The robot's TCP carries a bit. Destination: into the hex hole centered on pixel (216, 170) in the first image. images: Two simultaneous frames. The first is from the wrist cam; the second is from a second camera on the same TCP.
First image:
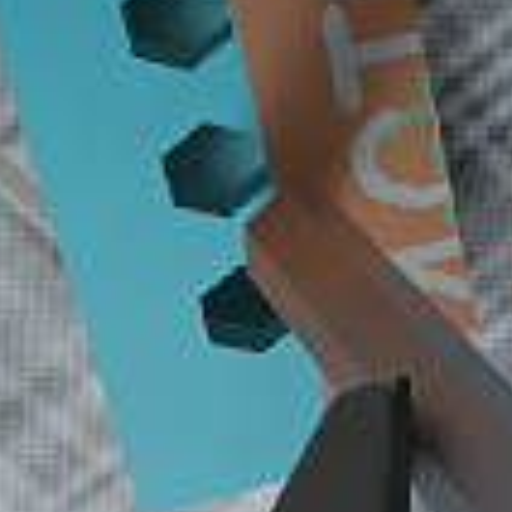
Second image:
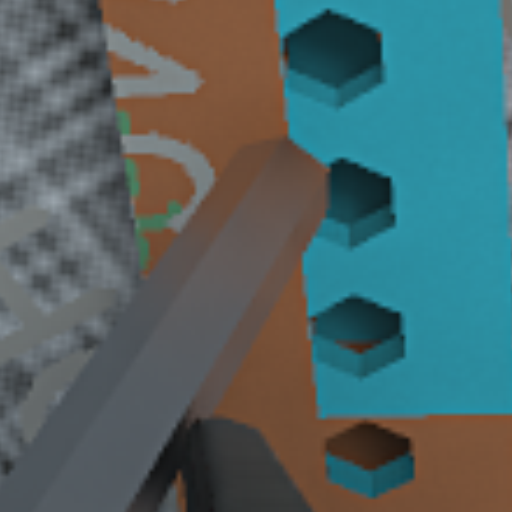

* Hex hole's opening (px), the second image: (345, 204)
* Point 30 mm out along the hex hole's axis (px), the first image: (227, 428)
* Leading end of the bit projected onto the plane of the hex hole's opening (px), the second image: (285, 155)
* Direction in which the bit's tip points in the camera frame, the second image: [0.44, -0.39, 0.81]

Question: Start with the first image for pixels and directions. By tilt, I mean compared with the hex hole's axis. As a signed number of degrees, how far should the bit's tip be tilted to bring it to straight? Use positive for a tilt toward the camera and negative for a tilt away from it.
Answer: +3°

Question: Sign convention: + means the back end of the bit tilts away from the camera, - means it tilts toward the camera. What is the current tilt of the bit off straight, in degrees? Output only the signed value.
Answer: -3
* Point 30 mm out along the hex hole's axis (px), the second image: (357, 467)
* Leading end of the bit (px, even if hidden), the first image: (288, 232)

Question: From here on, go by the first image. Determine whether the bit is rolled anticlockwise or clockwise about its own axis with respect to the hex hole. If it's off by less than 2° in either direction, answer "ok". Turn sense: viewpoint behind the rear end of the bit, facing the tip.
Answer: Clockwise

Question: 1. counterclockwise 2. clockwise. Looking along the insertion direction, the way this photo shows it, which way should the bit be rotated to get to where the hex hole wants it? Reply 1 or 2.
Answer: 1
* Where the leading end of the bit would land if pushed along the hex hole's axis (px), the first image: (285, 210)
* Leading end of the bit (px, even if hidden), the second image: (285, 177)

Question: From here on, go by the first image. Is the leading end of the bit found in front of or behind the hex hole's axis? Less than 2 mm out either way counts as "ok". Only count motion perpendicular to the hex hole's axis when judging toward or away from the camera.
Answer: Behind

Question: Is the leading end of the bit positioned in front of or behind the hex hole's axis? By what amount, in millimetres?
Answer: 4.3 mm behind
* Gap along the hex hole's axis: 3.3 mm
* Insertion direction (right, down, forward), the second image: [0.13, -0.39, 0.91]

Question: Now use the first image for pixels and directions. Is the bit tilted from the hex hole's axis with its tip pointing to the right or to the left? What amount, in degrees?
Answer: 18° left
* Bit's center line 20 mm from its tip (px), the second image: (186, 331)

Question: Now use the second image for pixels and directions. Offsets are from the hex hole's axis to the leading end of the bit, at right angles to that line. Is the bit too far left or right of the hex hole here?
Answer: left

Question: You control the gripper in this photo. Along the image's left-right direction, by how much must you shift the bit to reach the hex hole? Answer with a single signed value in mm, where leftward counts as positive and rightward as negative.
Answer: -4.8 mm
